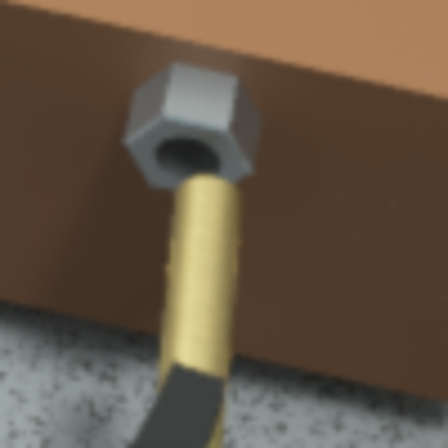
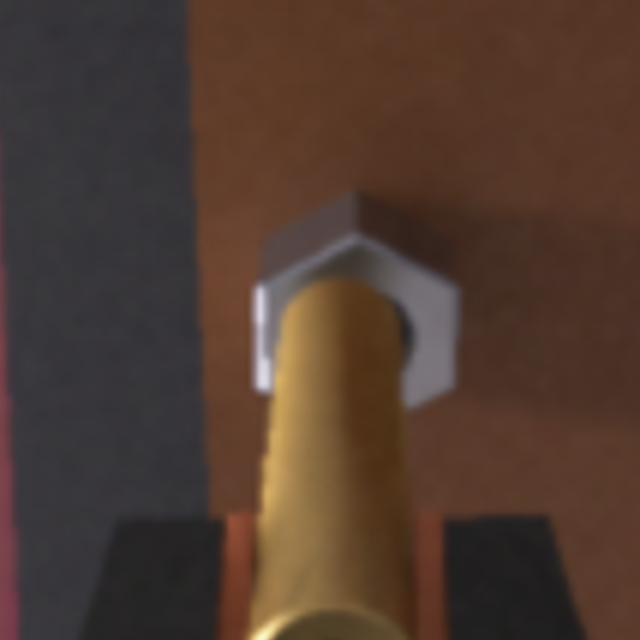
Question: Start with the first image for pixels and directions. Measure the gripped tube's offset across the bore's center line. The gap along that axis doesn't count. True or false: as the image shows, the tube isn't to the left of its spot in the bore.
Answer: True

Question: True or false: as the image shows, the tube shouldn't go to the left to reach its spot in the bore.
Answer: False

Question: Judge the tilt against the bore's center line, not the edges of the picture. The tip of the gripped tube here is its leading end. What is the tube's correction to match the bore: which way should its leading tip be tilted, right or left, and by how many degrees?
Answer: Right, 5.0 degrees

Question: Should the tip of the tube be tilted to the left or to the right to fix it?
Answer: The tip should be tilted to the right.

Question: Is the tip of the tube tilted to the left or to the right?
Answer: The tip is tilted to the left.

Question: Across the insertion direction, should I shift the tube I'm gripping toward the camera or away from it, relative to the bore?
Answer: I should shift it away from the camera.

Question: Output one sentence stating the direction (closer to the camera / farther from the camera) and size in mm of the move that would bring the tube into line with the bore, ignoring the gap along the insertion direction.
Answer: Move it 1.2 mm farther from the camera.
